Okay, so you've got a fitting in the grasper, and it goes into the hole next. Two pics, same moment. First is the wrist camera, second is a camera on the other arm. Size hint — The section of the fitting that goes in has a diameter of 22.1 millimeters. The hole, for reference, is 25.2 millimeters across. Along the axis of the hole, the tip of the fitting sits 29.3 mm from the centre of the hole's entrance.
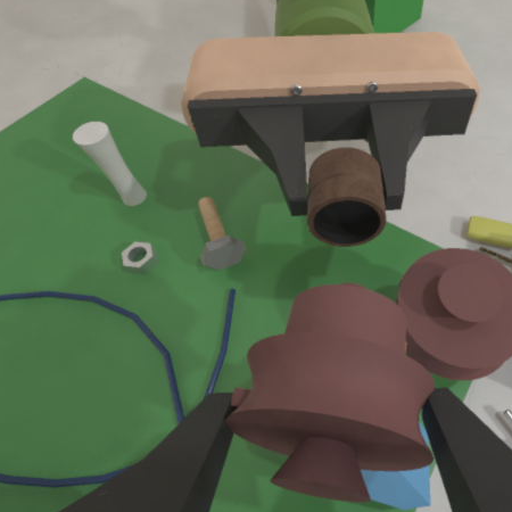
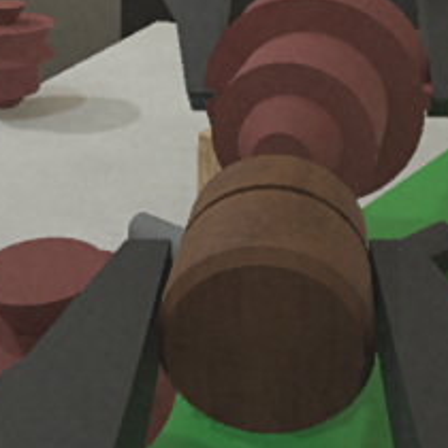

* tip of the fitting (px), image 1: (352, 293)
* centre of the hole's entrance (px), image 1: (346, 223)
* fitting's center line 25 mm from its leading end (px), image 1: (340, 364)
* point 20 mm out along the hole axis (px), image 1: (348, 267)
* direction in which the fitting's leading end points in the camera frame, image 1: [0.16, -0.77, 0.61]
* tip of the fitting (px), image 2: (282, 161)
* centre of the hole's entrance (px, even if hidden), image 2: (277, 234)
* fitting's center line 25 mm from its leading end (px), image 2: (307, 110)
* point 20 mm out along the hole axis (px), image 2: (283, 176)
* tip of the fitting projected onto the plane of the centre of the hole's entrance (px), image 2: (271, 243)
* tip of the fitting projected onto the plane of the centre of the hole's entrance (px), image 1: (349, 226)

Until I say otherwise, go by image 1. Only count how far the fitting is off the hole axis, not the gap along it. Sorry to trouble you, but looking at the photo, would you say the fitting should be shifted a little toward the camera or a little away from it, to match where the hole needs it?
toward

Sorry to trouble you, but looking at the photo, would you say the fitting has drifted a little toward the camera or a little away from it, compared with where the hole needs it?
away

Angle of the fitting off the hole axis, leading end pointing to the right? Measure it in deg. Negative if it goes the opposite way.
+10

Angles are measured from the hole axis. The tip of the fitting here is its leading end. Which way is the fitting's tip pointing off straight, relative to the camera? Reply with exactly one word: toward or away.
away

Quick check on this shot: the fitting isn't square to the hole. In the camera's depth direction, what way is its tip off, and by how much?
Away from the camera, 2°

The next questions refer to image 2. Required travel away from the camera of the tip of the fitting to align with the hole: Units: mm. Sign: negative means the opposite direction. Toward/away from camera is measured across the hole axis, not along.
-1.9
